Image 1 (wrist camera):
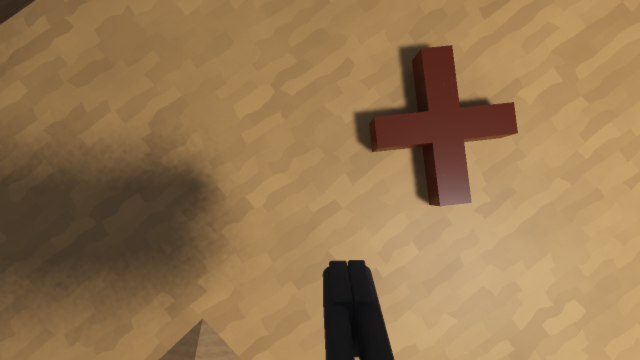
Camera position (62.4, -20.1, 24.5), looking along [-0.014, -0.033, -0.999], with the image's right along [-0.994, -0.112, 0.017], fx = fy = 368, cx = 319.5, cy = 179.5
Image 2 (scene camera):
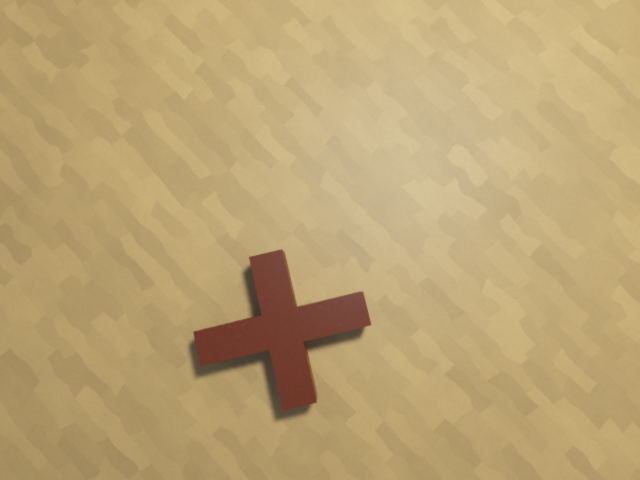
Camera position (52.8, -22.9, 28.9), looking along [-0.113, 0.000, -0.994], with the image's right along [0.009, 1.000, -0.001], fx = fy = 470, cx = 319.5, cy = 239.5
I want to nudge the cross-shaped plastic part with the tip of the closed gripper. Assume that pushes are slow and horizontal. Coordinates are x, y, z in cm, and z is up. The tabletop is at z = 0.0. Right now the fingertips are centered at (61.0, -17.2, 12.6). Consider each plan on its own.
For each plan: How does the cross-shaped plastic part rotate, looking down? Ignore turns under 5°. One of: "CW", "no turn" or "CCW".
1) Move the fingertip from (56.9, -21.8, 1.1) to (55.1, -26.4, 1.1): CW
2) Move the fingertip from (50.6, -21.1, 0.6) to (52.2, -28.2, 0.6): CCW
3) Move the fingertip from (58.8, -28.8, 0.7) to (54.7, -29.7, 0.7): CW
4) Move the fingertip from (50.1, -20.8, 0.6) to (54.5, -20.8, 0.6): CW
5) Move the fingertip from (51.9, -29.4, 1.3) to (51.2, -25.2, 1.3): CW
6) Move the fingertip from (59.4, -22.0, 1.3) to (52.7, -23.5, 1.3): CCW
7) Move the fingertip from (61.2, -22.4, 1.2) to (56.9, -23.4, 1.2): CCW
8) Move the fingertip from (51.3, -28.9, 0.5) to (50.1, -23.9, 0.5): CW
